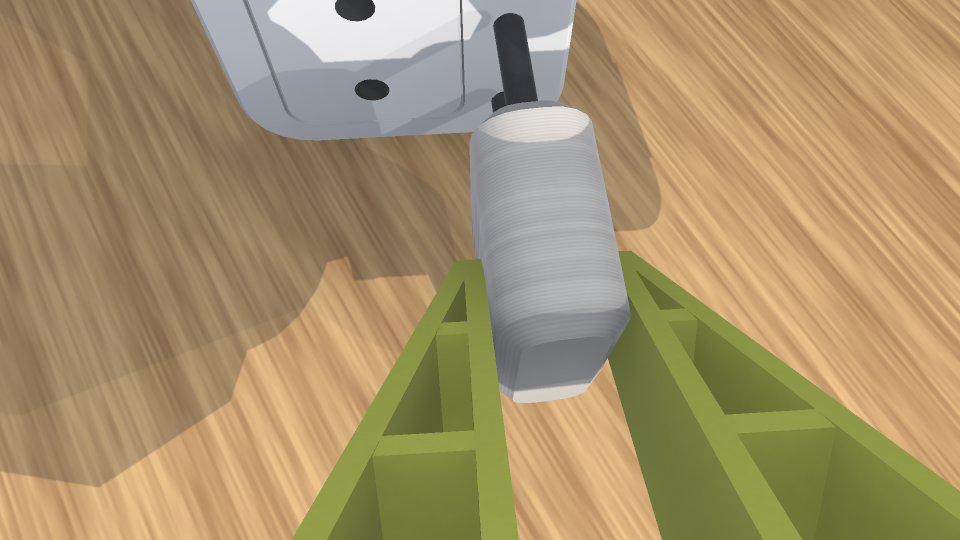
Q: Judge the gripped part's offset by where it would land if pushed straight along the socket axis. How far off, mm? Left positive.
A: -21 mm
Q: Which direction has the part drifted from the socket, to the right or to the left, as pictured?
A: It has drifted to the right.
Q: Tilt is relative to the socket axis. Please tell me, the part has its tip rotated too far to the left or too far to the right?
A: Too far to the left.
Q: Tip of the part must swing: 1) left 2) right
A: 2
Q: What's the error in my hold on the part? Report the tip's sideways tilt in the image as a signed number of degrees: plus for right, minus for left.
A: -4°
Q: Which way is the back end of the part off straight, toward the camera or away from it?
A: Away from the camera, by 2°.
